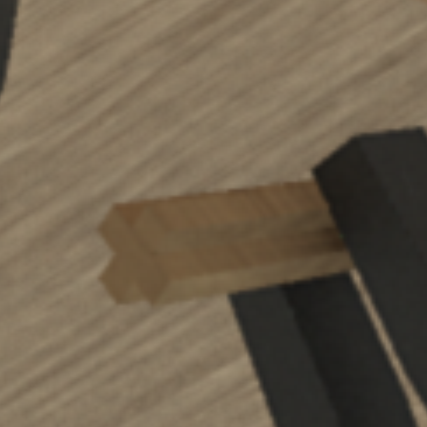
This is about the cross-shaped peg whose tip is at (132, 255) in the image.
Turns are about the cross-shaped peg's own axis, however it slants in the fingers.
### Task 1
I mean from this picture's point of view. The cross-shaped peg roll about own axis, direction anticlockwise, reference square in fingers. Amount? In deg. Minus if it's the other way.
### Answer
+17.0

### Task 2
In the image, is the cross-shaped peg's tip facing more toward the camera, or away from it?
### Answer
Toward

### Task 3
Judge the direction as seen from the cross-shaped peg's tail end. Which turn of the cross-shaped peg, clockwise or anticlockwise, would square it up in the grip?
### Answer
Anticlockwise

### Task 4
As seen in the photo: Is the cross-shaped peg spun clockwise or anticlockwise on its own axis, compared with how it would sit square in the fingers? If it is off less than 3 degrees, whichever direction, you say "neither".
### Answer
Anticlockwise
